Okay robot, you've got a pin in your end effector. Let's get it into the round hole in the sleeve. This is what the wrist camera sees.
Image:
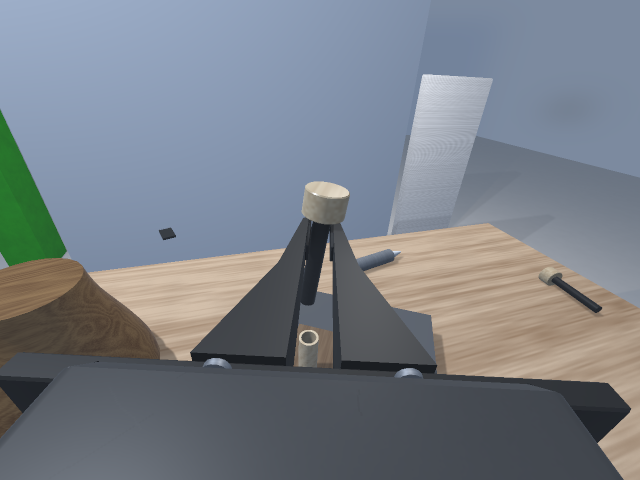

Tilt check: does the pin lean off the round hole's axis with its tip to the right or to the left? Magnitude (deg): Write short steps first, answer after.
Tip at [307, 300]
50 mm back along its center line: [323, 214]
If it were straight, that would be at [309, 214]
The difference has a component of 13.4 px to the right
At about 2.26 px/mm, that's 13.4 / 2.26 = 5.9 mm
Its top leans asin(5.9 / 50) = 7° that way, so its tip points to the left
So: Left, 7 degrees
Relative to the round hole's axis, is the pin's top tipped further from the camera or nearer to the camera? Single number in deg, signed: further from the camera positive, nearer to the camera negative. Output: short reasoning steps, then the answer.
If it were straight, the pin would be seen about 48° from end-on
It's seen about 49° from end-on
Its top leans 49 - 48 = 1° further from the camera, so its tip points nearer to the camera
So: 1
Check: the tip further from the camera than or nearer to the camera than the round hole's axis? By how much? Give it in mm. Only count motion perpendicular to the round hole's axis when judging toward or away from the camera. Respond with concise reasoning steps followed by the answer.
Tip at [307, 300], round hole at [308, 337]
Gap along the axis ≈ 33.8 mm
Pushed straight in, it lands at [305, 343]
Its miss has a component of 6.5 px nearer to the camera
Scale that way ≈ 1.36 px/mm
Offset = 6.5 / 1.36 = 4.8 mm
So: Nearer, 4.8 mm
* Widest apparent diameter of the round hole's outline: 15 px
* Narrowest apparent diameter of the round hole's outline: 12 px
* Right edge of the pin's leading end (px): [314, 301]
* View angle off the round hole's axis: 41 degrees
